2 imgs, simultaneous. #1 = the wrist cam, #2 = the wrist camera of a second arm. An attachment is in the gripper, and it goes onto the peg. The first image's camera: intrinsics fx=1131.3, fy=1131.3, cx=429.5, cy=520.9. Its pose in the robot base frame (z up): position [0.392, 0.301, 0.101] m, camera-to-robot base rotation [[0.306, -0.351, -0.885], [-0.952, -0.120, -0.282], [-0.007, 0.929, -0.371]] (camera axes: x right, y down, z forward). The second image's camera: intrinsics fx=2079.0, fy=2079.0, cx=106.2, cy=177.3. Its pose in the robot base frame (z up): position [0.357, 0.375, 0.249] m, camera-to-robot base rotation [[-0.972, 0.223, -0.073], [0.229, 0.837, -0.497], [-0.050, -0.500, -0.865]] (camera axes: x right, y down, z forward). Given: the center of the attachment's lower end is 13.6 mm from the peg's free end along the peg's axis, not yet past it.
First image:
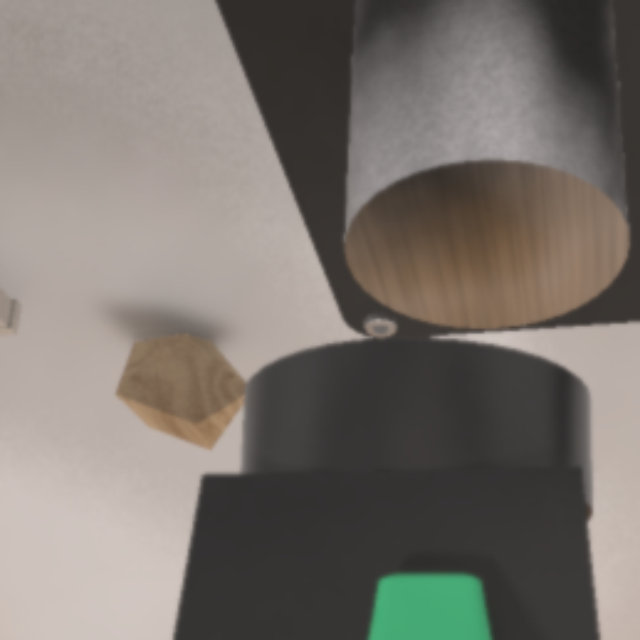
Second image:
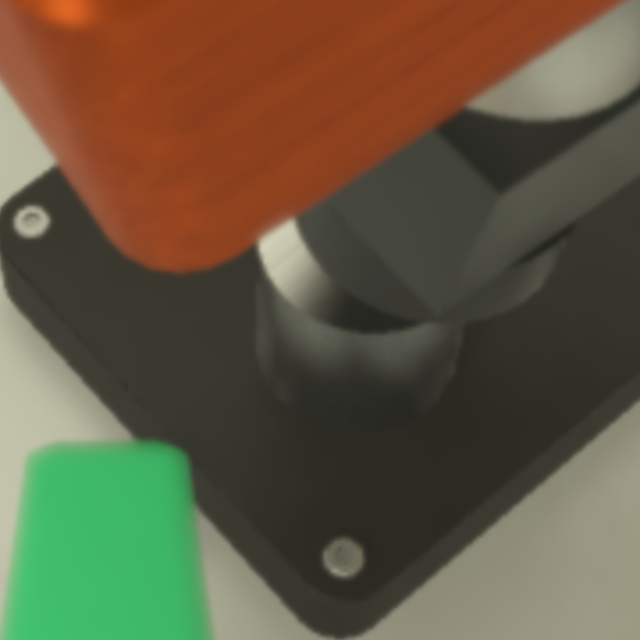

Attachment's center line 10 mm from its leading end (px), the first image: [415, 513]
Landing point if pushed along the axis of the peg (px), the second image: [416, 264]
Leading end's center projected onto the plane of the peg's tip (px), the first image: [419, 267]
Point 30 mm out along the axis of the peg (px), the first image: [490, 573]
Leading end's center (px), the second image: [426, 204]
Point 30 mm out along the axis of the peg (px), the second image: [387, 90]
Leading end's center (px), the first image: [417, 400]
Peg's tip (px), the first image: [486, 253]
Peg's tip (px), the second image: [369, 233]
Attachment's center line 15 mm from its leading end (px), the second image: [458, 121]
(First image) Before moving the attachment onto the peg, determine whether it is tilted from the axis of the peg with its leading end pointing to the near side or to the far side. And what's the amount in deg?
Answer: Near side, 9°
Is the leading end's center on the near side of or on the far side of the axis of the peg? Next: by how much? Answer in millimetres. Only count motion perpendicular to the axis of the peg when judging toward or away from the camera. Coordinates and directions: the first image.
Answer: Far side, 2.0 mm
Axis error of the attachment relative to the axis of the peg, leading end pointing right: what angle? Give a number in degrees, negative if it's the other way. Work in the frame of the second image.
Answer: -7
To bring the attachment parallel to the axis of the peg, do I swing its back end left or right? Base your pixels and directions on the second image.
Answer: Left
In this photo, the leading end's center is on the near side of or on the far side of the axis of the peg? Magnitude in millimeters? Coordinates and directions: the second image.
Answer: Near side, 3.0 mm
